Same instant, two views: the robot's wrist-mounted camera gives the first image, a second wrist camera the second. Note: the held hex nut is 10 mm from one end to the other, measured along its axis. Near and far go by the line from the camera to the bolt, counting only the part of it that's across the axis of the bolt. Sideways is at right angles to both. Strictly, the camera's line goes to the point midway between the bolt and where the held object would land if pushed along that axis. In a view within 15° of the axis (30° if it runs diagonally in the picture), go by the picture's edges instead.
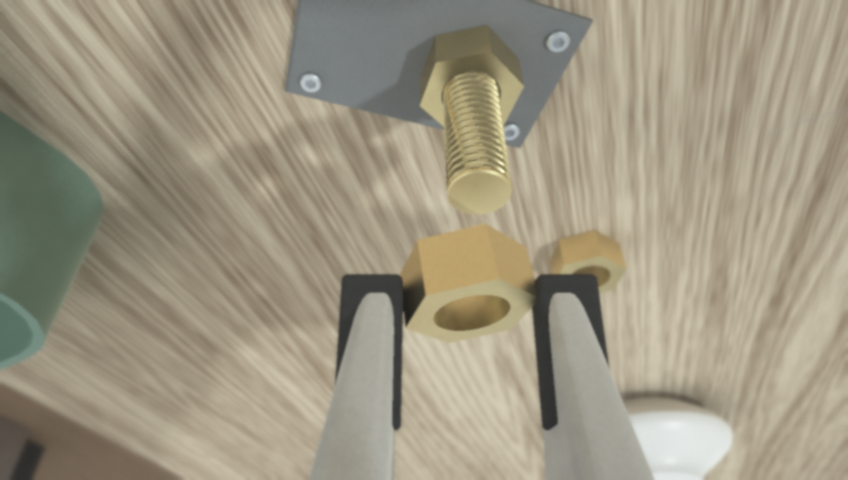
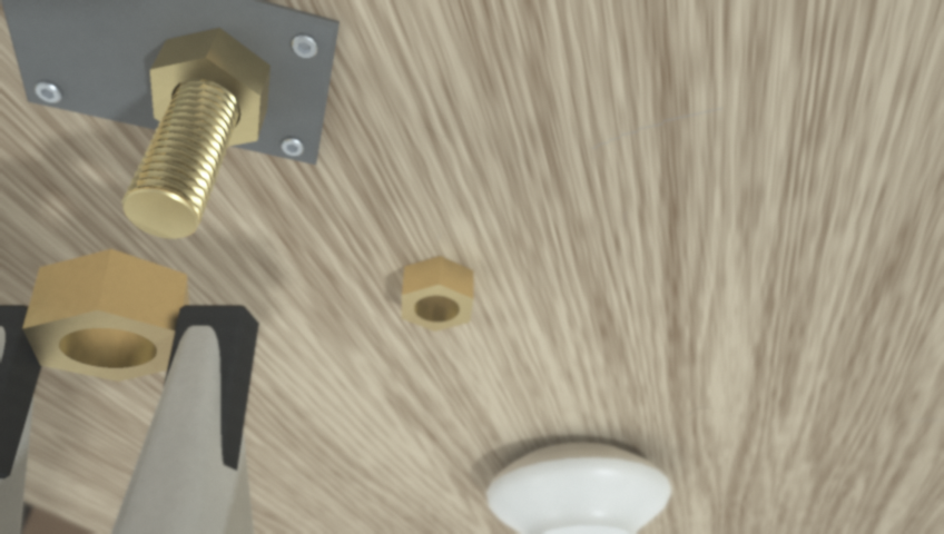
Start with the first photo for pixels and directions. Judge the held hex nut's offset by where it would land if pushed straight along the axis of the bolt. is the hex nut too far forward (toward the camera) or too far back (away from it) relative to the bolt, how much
too far back, 2.9 mm

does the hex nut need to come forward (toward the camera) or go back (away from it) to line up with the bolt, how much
forward, 2.9 mm

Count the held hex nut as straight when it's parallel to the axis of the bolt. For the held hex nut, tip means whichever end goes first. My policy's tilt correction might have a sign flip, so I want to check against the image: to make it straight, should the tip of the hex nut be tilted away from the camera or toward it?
The tip should be tilted away from the camera.

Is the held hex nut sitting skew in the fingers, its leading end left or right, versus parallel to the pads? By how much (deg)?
8° left

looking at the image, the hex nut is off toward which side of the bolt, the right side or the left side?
the left side
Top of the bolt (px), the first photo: (479, 194)
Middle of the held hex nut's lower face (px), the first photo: (461, 260)
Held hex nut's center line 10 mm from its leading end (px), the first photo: (471, 312)
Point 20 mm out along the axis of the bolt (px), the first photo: (486, 285)
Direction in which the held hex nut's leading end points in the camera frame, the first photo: [-0.13, -0.83, 0.55]
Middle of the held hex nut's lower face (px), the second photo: (120, 289)
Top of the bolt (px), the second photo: (160, 216)
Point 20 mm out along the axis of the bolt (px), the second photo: (117, 318)
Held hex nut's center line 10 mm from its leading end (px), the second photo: (109, 347)
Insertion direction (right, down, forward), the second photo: [0.00, -0.77, 0.63]
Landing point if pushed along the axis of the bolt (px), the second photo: (146, 230)
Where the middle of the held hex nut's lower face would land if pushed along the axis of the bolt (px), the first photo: (458, 206)
